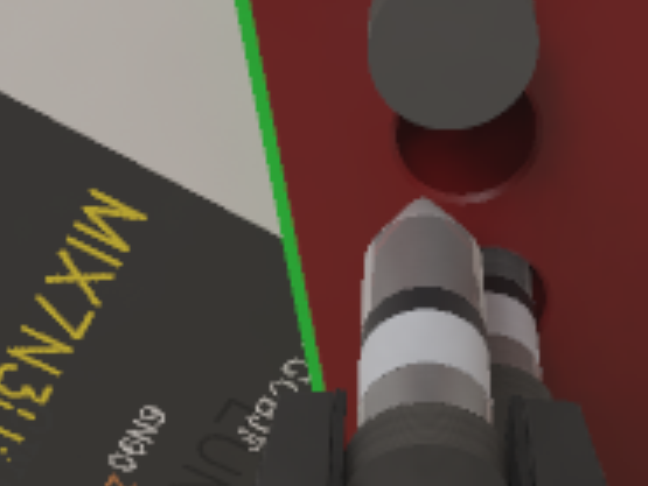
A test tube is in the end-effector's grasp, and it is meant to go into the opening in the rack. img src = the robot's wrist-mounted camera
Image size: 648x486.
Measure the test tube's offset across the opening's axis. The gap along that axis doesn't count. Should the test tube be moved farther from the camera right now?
No
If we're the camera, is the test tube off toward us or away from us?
away from us
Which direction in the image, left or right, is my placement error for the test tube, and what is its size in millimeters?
Left, 6.0 mm
